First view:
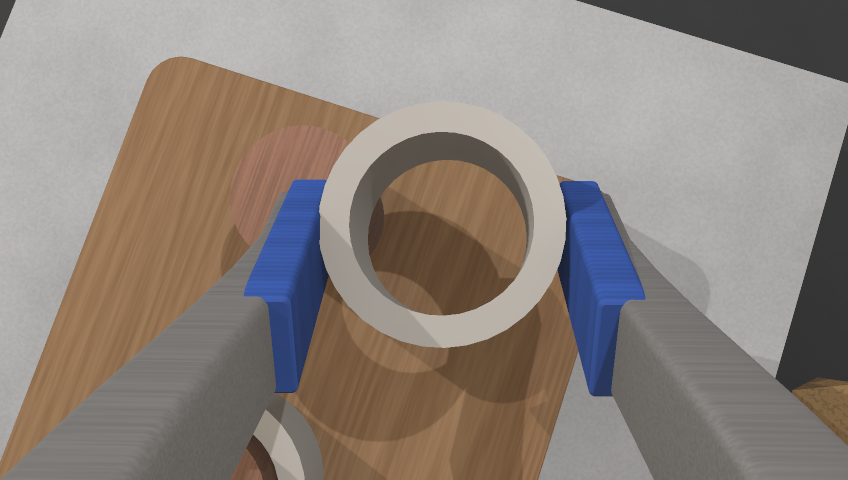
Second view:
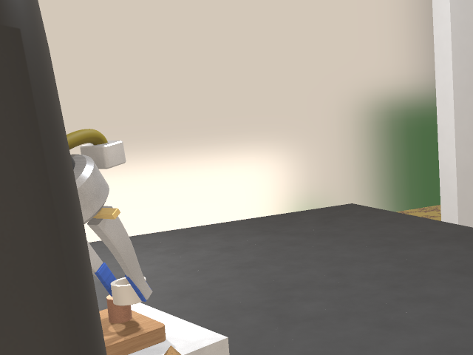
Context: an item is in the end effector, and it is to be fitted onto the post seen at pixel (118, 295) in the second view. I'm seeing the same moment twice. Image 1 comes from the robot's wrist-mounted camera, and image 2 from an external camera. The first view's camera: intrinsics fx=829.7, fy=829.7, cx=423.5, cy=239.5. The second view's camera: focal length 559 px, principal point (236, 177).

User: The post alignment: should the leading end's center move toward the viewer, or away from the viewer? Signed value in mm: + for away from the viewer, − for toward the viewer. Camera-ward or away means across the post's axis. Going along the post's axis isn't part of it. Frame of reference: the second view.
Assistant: +23.5

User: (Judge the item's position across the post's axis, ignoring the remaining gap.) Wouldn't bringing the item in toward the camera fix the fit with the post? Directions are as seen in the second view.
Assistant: No

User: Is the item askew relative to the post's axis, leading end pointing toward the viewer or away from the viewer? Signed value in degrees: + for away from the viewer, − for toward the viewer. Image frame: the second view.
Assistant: -1

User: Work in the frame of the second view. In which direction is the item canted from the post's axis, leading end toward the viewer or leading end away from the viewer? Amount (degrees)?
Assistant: Toward, 1°
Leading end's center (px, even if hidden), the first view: (446, 238)
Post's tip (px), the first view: (300, 195)
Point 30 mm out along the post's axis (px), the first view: (261, 157)
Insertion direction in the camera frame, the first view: [0.03, 0.12, 0.99]
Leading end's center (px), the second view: (130, 299)
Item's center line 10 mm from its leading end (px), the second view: (129, 290)
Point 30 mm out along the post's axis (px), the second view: (115, 269)
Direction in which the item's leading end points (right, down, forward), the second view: [0.11, 0.99, 0.10]
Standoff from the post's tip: 0.8 mm
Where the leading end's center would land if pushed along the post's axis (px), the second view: (130, 300)
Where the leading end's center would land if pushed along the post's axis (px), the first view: (446, 238)
